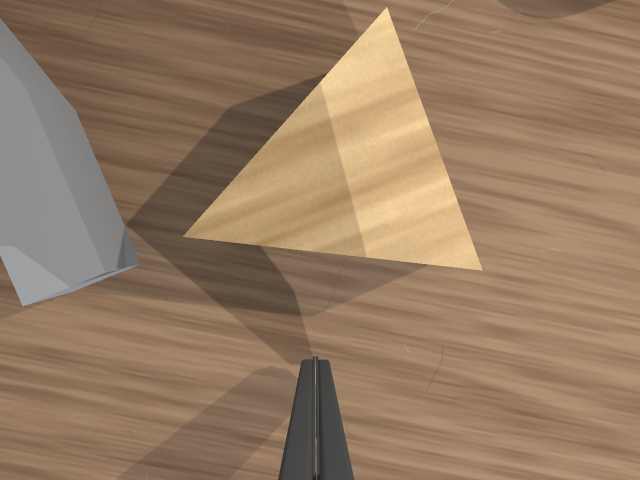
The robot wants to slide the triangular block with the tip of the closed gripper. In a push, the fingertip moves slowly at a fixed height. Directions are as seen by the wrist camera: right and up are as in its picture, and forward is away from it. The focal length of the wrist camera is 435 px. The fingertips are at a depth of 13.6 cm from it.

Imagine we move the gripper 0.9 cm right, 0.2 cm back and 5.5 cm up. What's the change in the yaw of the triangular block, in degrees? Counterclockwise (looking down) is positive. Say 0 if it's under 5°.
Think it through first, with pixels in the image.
The push goes from (315, 372) to (343, 196).
In the image, it goes mostly up.
The center of mass is at (346, 179). Projected to the push's height, it's at (343, 182).
The push's line passes through the center of mass.
Pushing up, through the center of mass, slides it with almost no turn.
Answer: 0

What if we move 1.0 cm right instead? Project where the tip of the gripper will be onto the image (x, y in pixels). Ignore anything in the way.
(348, 372)

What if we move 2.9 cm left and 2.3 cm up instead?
(223, 298)

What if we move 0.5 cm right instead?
(332, 374)
